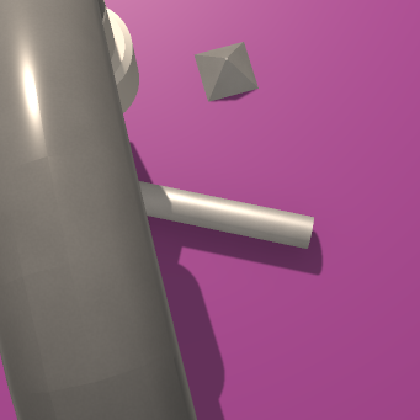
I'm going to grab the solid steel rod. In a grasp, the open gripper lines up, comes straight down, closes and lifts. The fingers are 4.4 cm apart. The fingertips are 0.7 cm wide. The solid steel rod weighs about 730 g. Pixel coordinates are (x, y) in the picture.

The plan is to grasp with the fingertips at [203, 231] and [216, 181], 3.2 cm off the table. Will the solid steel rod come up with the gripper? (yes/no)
no
